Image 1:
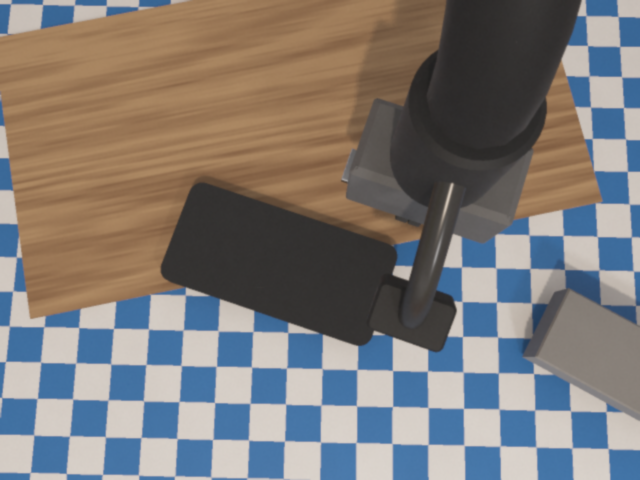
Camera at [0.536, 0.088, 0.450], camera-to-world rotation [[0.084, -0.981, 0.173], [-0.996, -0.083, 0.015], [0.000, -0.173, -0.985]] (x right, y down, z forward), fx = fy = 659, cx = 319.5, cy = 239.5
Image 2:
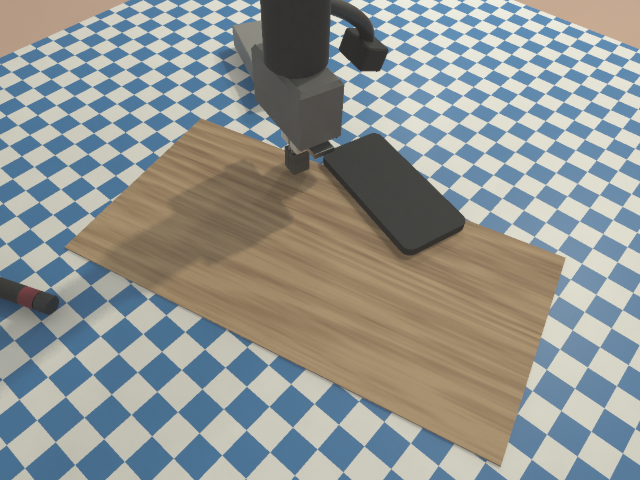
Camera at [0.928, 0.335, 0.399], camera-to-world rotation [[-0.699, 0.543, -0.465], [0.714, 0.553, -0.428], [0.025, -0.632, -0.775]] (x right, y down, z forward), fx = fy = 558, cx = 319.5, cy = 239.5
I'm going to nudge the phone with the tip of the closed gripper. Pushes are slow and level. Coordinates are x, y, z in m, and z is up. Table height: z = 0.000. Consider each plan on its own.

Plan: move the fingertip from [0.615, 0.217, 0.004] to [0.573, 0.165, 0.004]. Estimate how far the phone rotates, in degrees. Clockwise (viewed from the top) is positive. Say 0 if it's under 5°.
-16

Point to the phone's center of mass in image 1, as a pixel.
[279, 263]

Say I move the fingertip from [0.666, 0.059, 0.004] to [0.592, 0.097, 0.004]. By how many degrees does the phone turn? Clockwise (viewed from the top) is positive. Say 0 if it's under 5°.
19

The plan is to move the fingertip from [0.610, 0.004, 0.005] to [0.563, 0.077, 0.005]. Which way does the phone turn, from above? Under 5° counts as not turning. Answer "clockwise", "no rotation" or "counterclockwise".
clockwise

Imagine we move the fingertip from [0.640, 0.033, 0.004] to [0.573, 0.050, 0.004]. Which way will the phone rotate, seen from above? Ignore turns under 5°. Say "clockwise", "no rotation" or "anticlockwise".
clockwise

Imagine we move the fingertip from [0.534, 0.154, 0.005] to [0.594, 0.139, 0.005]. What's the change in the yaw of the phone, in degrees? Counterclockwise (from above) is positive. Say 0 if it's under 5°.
-17
